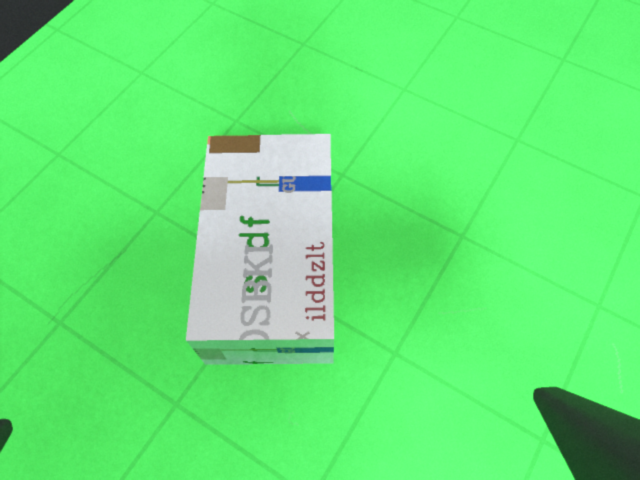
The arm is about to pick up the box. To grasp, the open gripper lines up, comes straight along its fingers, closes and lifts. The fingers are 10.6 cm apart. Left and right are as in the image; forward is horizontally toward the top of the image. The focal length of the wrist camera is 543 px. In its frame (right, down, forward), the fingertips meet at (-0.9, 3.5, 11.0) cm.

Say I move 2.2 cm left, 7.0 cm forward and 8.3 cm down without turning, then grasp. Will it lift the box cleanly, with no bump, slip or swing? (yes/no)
yes

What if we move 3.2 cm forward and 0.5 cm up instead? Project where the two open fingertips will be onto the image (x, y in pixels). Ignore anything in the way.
(38, 270) and (514, 243)

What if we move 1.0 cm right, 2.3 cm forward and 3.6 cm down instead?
(136, 358) and (512, 336)

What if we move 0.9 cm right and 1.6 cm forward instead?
(71, 349) and (560, 321)
